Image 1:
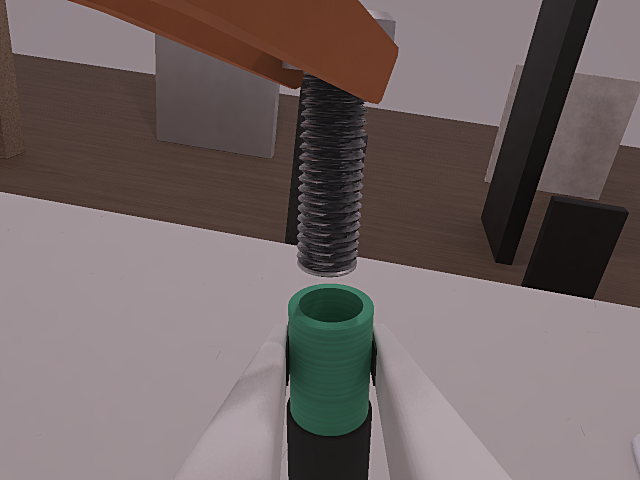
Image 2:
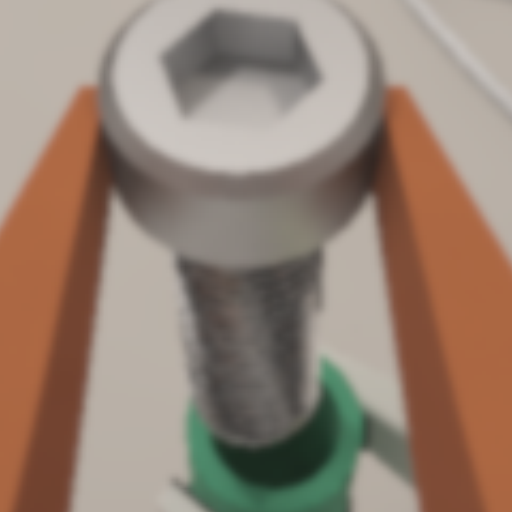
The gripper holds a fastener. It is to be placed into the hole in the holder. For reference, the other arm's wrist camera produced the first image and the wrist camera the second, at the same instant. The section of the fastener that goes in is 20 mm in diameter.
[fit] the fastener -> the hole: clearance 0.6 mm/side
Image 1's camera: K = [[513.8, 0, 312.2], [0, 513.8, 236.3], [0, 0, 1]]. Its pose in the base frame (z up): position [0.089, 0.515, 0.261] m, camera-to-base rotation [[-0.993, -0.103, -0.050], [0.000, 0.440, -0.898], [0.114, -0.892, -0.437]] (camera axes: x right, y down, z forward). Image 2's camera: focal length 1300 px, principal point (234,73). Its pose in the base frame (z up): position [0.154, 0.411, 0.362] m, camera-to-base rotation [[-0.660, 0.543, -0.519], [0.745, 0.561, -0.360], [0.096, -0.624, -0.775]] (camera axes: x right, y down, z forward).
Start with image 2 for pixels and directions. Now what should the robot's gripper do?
Tilt the fastener's back end 4 degrees toward the viewer, pivoting on its leading end. Move the fastener 3.6 mm to the right and 0.9 mm toward the viewer. Then slide it straight in.
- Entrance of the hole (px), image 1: (330,304)
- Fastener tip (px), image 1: (326,265)
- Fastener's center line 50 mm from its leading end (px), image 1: (334,107)
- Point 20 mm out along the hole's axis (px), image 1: (331,249)
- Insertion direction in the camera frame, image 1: [0.00, 0.91, 0.42]
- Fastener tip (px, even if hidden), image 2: (253,386)
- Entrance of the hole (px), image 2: (274,422)
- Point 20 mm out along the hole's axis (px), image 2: (278,374)
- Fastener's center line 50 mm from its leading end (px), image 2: (245,202)
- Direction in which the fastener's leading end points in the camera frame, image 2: [0.03, 0.63, 0.77]
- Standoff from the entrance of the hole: 12.6 mm
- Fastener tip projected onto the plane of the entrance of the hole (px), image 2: (252,415)
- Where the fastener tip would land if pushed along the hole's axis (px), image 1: (326,298)

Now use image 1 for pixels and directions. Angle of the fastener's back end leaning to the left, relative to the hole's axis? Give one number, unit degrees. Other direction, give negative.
-2
